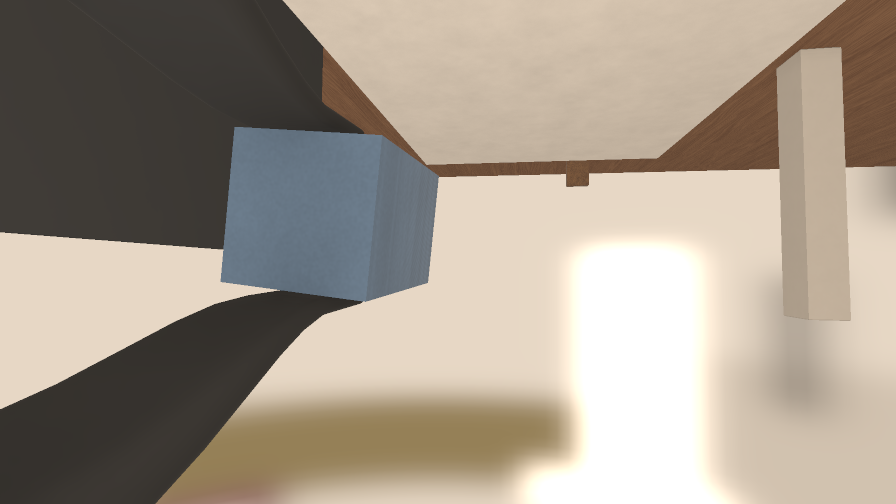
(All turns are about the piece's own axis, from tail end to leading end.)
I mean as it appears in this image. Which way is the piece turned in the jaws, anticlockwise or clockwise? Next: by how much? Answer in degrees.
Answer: 6.0° clockwise
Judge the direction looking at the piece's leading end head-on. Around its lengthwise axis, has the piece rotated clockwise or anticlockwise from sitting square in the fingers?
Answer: Anticlockwise
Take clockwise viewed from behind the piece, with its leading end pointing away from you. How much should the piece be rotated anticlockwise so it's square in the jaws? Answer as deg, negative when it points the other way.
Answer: +6.0
